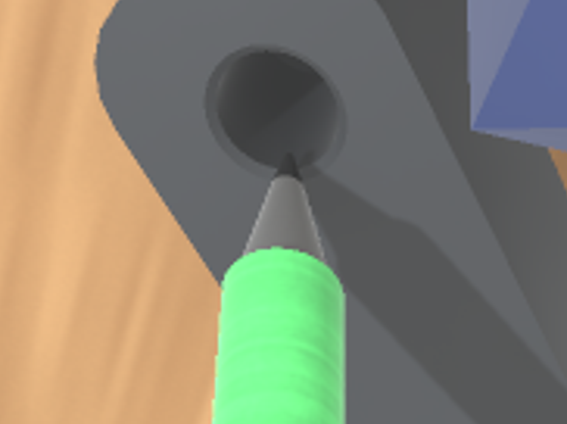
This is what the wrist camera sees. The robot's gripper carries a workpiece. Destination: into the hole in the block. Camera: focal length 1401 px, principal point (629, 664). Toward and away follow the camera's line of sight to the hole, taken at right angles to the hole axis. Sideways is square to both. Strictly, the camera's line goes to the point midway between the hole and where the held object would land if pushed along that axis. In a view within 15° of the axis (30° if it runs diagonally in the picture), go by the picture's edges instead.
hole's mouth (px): (276, 115)
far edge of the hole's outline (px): (259, 167)
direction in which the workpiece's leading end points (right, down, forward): [-0.11, -0.82, 0.56]
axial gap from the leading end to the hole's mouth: 0.2 mm
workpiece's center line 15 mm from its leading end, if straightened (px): (261, 244)
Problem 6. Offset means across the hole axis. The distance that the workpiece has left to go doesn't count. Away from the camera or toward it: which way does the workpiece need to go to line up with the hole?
toward
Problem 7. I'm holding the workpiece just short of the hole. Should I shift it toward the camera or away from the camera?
I should shift it toward the camera.
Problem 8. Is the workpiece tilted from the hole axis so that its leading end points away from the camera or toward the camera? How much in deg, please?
7° toward
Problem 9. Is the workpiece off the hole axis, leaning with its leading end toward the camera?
yes
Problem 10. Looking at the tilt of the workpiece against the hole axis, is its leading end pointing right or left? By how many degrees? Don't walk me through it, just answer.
9° left
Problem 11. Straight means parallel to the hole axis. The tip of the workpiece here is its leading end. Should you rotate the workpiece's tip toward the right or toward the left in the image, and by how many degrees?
Toward the right, 9°
